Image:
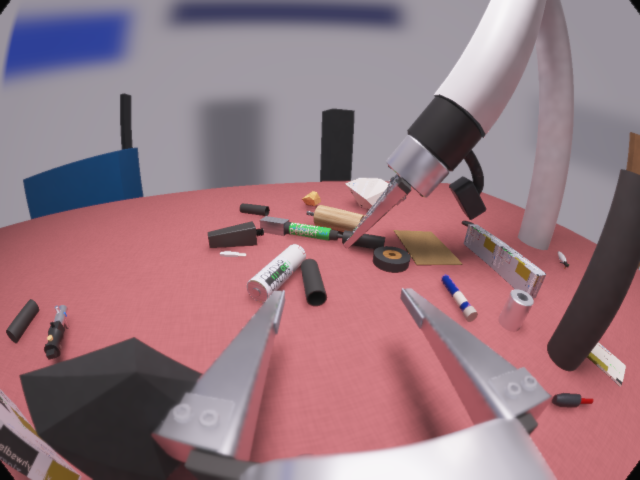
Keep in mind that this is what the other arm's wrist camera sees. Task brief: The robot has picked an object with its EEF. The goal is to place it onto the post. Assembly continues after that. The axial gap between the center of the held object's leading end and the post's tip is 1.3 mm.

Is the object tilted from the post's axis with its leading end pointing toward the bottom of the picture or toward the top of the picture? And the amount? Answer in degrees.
0°
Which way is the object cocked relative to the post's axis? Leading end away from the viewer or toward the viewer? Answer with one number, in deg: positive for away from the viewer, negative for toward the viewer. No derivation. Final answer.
0
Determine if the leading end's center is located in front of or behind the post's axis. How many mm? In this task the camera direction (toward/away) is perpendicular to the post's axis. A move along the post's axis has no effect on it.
Hard to tell from this view: probably between 17.0 mm in front and 8.0 mm behind. I'd look again from closer, or from another side.
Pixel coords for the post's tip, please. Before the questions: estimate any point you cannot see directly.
[342, 236]
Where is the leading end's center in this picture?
[343, 237]
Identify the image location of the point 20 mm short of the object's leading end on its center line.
[360, 239]
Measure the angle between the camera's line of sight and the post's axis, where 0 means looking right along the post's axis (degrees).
79
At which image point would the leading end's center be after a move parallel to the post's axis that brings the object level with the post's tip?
[342, 236]
